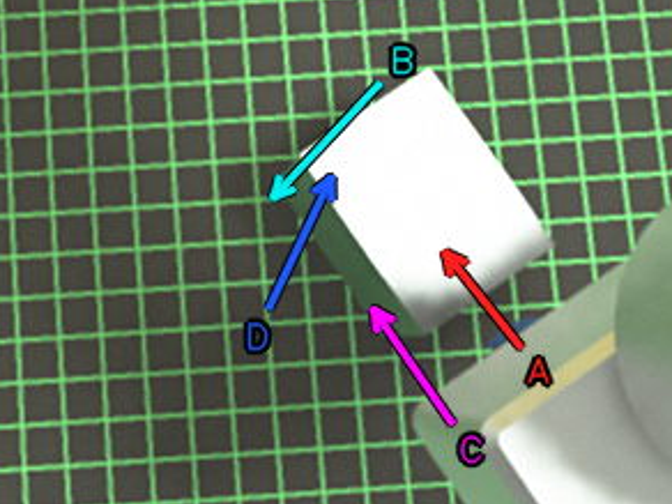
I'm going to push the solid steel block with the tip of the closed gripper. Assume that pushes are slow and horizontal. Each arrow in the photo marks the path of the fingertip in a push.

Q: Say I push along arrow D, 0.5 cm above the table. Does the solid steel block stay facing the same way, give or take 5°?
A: No.
